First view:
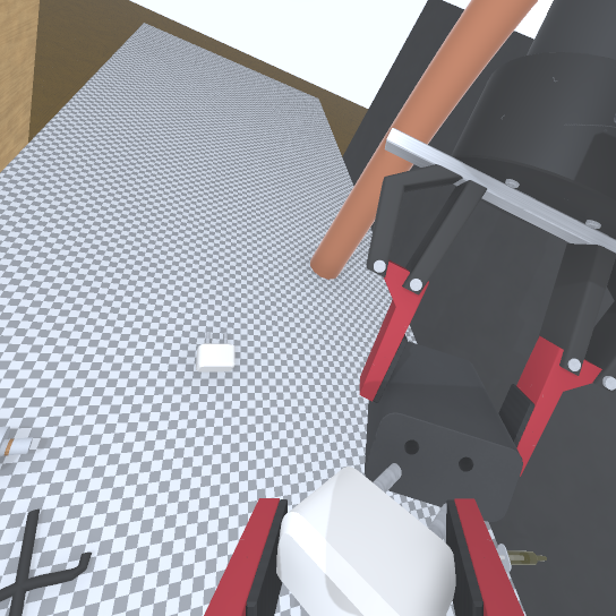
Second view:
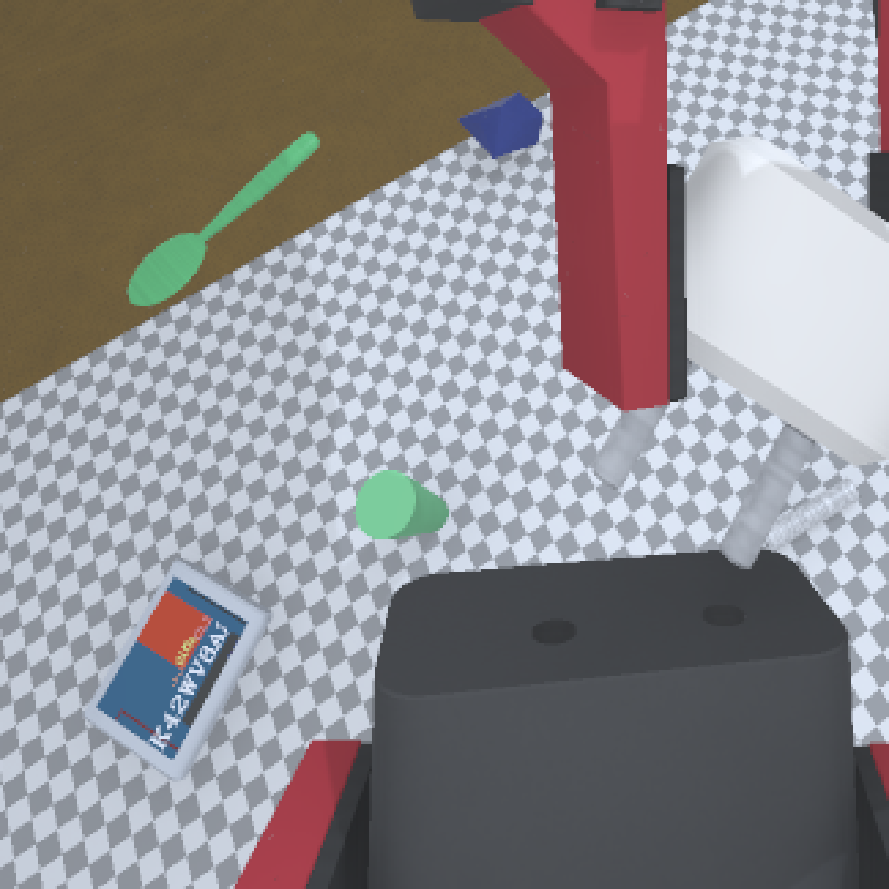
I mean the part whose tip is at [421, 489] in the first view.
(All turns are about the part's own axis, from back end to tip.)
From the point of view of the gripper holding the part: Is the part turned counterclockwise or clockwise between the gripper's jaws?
clockwise
